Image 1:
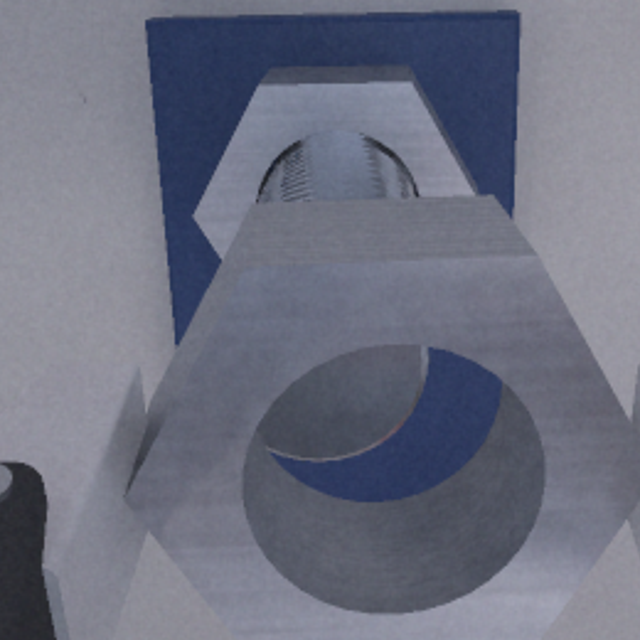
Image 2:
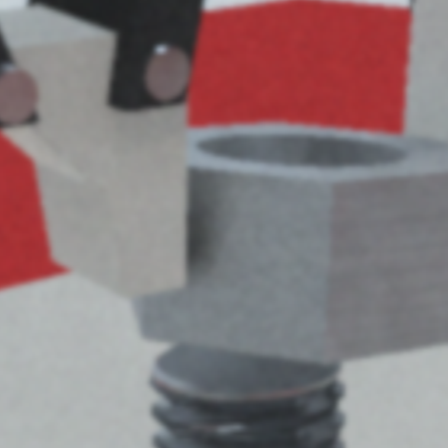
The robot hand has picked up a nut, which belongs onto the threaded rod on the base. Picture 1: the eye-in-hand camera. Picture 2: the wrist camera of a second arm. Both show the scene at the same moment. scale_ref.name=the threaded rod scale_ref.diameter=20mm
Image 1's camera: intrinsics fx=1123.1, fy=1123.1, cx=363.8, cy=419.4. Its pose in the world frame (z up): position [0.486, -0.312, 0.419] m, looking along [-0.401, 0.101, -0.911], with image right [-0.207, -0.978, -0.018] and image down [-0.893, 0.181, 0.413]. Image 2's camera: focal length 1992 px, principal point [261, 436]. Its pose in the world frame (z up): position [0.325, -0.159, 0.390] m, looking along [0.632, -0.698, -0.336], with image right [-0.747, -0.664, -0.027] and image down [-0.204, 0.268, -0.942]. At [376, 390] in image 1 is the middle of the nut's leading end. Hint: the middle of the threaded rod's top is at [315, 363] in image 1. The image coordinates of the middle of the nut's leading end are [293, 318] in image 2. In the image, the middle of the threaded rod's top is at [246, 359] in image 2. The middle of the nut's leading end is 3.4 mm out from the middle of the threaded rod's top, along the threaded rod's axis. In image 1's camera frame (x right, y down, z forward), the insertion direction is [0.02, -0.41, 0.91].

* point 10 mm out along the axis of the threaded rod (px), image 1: [307, 410]
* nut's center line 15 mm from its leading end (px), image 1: [392, 473]
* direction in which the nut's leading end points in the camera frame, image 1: [-0.07, -0.41, 0.91]
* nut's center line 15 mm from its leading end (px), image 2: [300, 170]
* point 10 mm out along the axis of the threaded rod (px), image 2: [243, 261]
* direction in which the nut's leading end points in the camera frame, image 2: [-0.04, 0.96, 0.29]
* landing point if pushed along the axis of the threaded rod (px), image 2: [294, 351]
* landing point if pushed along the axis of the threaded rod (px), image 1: [376, 375]
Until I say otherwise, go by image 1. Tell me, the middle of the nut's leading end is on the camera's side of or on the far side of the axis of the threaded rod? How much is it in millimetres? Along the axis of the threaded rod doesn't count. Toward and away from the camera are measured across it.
far side, 1 mm
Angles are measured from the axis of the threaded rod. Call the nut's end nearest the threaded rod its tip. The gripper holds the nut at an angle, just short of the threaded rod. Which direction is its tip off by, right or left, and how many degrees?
Left, 5 degrees
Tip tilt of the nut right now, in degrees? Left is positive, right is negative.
+5°
